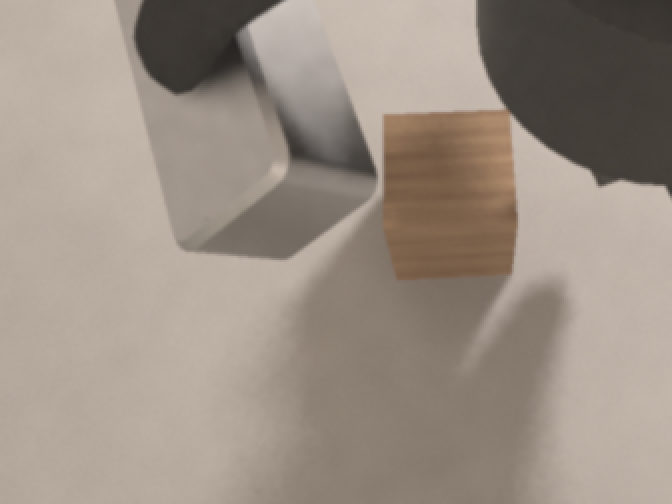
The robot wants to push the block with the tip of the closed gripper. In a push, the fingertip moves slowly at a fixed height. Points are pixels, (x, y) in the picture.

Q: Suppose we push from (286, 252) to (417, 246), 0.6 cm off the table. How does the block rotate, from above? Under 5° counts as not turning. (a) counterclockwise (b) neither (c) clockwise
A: a
